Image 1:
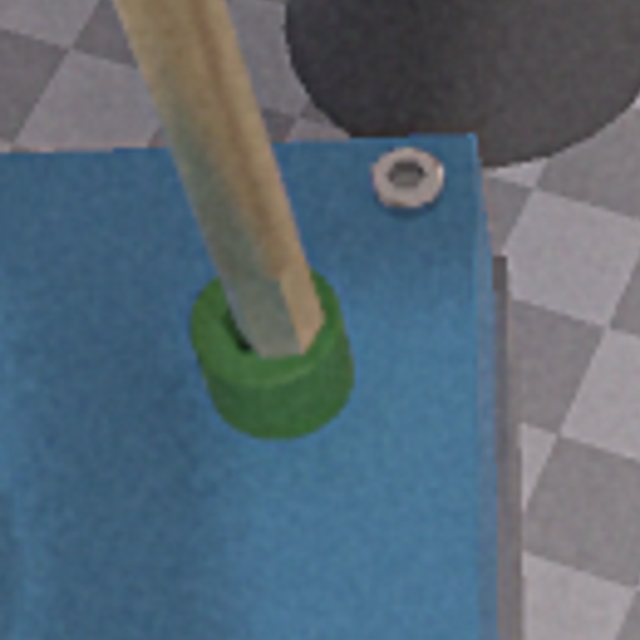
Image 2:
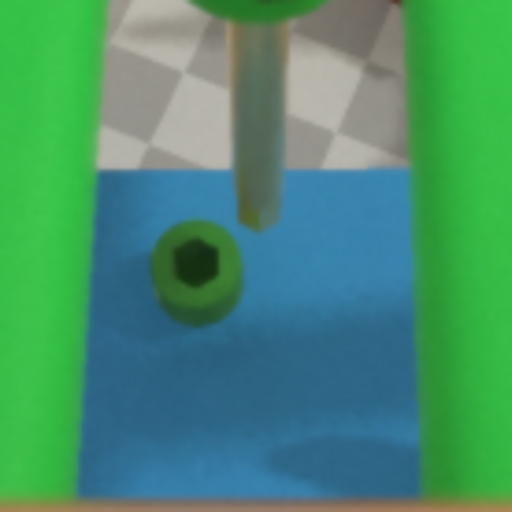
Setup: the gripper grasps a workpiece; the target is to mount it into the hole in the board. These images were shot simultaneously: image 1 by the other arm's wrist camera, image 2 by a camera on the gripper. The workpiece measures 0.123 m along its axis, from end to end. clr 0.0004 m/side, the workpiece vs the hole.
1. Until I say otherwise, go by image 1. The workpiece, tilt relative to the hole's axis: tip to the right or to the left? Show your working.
Tip at (282, 327)
30 mm back along its center line: (185, 46)
If it were straight, that would be at (199, 36)
The difference has a component of 16.2 px to the left
At about 17.3 px/mm, that's 16.2 / 17.3 = 0.9 mm
Its top leans asin(0.9 / 30) = 2° that way, so its tip points to the right
Answer: Right
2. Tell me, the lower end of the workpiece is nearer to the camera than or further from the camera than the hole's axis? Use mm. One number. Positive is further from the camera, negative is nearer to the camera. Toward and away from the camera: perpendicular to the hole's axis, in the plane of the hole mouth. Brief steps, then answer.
Image 1: tip at (282, 327), hole at (264, 318)
Image 2: tip at (258, 210), hole at (195, 262)
Let g be the gap along the axis, d the offset away from image 1's camera, and s the offset to the right in image 1
s ≈ 1.1 mm
In image 1 it looks -0.9 mm out along the axis: 0.58 g + 0.82 d = -0.9
In image 2 it looks 8.5 mm across the axis (right is positive): -1.0 d - 0.08 s = 8.5
Solving: g = 10.6 mm, d = -8.6 mm
Answer: -8.6
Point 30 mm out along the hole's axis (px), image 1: (185, 51)
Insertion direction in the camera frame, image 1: [0.01, 0.42, 0.91]
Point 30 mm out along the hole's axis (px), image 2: (182, 181)
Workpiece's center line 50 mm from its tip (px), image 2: (258, 56)
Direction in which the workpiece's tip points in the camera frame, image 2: [-0.02, 0.50, 0.86]
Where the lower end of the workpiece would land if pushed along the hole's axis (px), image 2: (260, 237)
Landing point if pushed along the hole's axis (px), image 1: (304, 407)
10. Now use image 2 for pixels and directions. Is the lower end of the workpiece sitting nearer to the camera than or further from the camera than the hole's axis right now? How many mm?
Further, 2.2 mm
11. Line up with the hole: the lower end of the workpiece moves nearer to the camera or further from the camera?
Nearer
